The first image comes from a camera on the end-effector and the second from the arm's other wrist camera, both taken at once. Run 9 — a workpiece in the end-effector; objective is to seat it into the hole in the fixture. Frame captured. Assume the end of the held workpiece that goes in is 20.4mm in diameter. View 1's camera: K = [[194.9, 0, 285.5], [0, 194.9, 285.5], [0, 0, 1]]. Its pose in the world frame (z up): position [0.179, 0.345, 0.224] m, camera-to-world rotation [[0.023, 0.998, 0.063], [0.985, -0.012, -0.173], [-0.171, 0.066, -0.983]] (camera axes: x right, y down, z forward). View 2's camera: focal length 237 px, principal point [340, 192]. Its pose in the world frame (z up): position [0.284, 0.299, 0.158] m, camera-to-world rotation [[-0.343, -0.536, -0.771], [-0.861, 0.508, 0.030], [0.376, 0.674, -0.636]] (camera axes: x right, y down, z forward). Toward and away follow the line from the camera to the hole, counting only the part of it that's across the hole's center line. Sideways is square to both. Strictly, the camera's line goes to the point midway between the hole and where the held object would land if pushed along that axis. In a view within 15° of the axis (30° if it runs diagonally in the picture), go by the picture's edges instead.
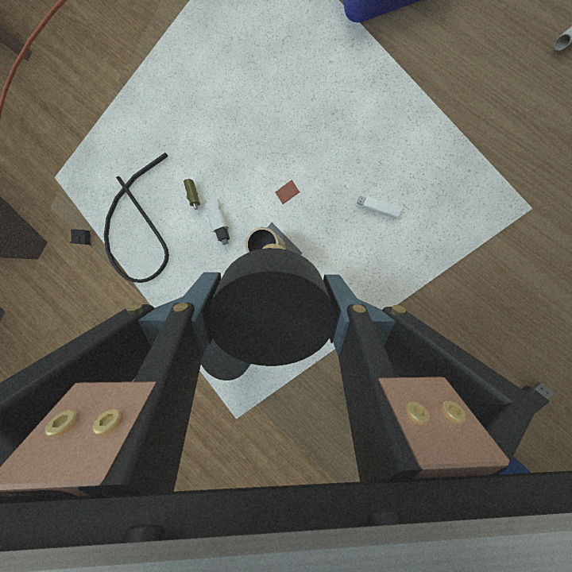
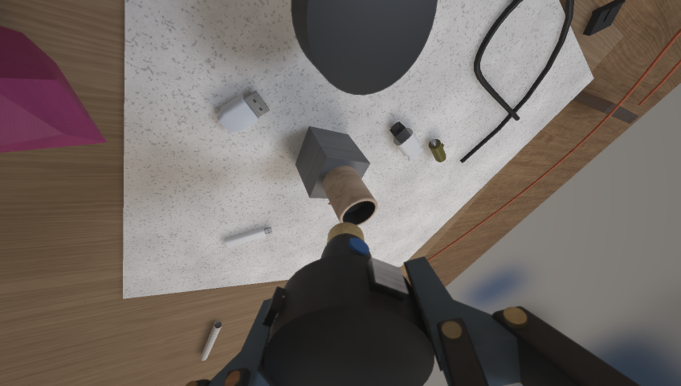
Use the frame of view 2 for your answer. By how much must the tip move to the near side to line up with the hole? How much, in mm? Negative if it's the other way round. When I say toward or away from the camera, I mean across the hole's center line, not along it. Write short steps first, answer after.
View 2: tip at [345, 237], hole at [359, 213]
View 1: tip at [273, 257], hole at [261, 244]
Let g be the gap along the axis, d the offset away from view 2's camera, and s the offset to the right in view 2
s ≈ -13.8 mm
In view 2 it looks 7.4 mm out along the axis: 0.84 g + 0.54 d + 0.03 s = 7.4
In view 1 it looks 4.4 mm across the axis (down is positive): -0.91 d + 0.41 s = 4.4
Solving: g = 16.4 mm, d = -11.1 mm
Final answer: -11.1

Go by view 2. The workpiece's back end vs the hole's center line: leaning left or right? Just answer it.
left

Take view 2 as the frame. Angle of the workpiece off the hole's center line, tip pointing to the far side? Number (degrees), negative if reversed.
29
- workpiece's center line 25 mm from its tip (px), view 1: [273, 274]
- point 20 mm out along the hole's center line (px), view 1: [253, 240]
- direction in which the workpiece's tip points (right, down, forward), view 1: [-0.05, -0.54, 0.84]
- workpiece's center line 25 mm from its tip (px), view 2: [346, 268]
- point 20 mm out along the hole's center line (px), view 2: [373, 238]
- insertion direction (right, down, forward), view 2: [-0.38, -0.67, 0.64]
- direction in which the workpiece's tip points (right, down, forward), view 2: [0.01, -0.41, 0.91]
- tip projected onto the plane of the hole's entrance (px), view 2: [335, 215]
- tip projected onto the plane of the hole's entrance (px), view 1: [278, 258]
